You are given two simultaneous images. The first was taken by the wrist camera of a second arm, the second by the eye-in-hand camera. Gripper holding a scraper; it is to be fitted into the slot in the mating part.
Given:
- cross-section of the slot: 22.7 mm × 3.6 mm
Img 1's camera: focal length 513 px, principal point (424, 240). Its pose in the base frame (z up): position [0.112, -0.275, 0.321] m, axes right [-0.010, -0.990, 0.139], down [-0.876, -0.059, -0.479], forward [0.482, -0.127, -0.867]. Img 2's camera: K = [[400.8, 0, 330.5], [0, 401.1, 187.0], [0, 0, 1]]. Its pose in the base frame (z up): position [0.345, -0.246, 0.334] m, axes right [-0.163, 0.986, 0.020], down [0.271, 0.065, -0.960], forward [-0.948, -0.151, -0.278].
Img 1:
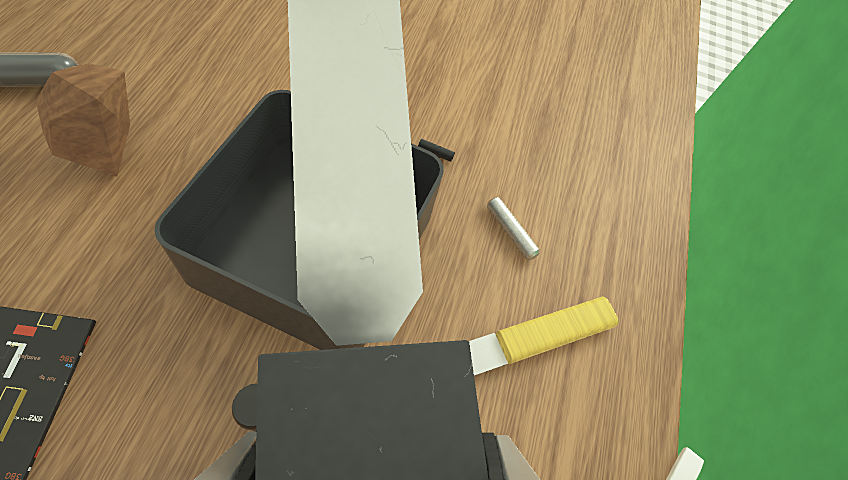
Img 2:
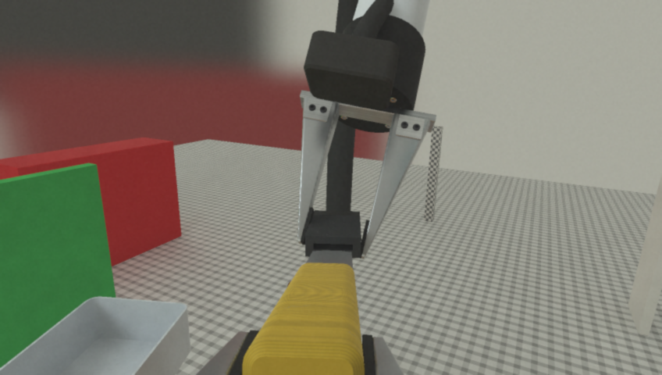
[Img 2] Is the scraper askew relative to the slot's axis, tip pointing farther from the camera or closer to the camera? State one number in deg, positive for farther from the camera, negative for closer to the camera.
12

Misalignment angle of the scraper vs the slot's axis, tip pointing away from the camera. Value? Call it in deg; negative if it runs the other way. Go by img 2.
12

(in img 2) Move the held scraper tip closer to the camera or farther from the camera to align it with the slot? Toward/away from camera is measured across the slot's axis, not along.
Closer

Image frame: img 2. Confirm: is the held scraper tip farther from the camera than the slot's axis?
Yes
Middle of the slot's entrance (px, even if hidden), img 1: (365, 354)
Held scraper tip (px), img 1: (364, 343)
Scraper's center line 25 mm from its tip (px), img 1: (356, 201)
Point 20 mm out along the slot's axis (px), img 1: (358, 243)
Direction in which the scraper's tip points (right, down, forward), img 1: [0.08, 0.98, -0.19]
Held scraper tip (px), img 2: (332, 251)
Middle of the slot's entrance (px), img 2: (332, 246)
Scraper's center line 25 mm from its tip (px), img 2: (330, 258)
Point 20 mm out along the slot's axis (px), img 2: (331, 259)
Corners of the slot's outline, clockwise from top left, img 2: (313, 243), (352, 244), (352, 250), (313, 249)
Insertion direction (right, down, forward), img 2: [0.05, -0.20, 0.98]
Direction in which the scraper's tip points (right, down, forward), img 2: [0.04, 0.02, 1.00]
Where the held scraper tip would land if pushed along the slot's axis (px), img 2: (332, 250)
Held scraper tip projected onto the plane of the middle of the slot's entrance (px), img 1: (364, 357)
